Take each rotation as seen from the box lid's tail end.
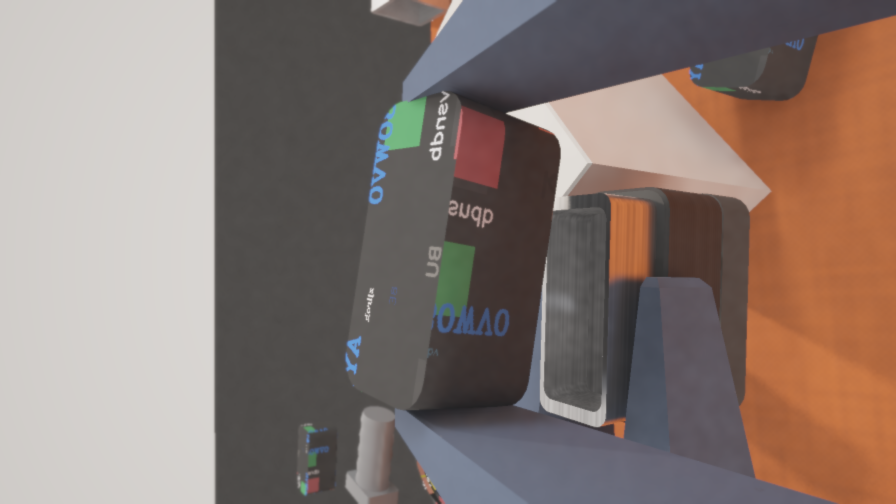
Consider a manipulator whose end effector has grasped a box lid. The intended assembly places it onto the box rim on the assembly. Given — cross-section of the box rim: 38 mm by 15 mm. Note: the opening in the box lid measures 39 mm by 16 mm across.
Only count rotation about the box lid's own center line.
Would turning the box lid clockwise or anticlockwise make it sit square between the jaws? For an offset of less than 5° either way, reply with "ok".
ok
